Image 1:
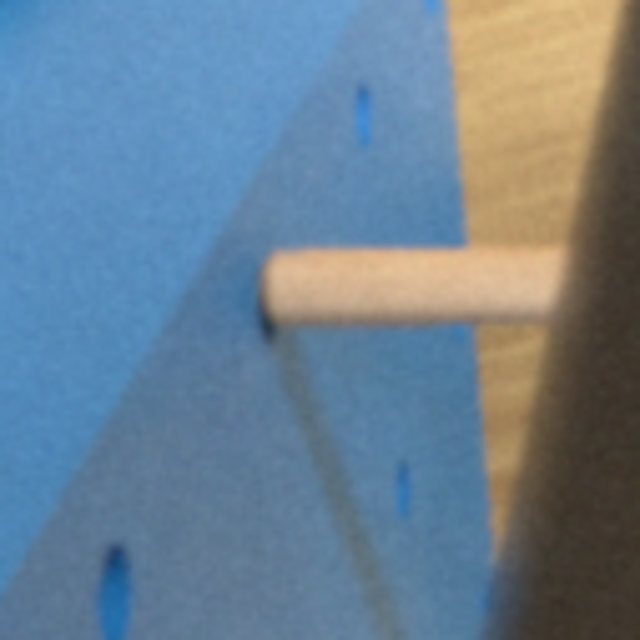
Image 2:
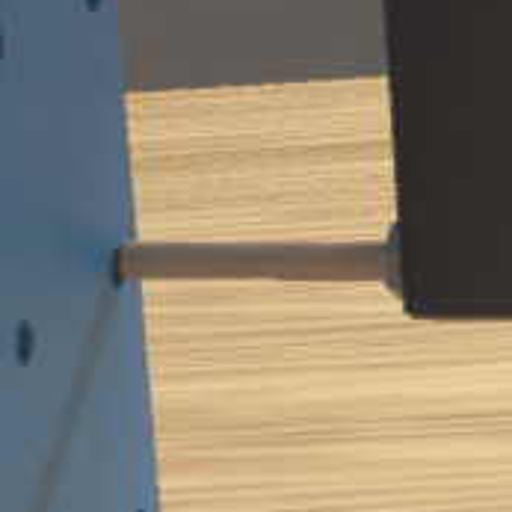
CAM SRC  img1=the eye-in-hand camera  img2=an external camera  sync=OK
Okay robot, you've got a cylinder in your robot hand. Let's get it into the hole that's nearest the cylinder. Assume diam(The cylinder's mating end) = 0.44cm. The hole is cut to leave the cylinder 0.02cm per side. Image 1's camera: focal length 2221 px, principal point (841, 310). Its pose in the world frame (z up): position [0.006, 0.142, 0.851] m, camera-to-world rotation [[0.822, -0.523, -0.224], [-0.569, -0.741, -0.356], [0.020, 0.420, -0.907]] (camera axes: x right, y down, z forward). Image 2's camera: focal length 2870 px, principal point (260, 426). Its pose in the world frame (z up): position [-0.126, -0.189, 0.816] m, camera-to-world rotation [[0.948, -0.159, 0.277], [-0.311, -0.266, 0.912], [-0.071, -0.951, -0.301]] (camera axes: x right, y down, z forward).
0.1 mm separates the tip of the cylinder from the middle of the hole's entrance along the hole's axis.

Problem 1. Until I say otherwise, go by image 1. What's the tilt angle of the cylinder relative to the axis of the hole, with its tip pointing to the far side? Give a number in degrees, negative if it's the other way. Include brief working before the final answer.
Tip at (266, 290)
10 mm back along its center line: (444, 287)
If it were straight, that would be at (444, 287)
The difference has a component of 0.0 px to the far side
At about 2.9 px/mm, that's 0.0 / 2.9 = 0.0 mm
Its tail end leans asin(0.0 / 10) = 0° that way
Answer: 0

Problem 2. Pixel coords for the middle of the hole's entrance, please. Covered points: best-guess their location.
(268, 302)

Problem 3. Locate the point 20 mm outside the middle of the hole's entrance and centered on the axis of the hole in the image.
(620, 297)

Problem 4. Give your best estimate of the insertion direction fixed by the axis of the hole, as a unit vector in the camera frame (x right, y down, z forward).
[-1.00, 0.02, -0.02]

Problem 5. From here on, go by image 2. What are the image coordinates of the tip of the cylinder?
(121, 260)

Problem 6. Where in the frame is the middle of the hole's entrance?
(117, 267)

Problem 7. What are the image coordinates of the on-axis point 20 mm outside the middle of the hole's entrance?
(288, 268)

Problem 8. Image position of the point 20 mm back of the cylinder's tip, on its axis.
(291, 260)

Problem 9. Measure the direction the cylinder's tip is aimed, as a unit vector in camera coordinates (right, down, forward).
[-0.96, -0.02, 0.28]

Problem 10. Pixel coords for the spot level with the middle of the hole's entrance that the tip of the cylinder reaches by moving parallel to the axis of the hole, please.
(120, 260)

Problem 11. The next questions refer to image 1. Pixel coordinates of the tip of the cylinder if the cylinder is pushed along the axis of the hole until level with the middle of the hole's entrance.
(263, 290)
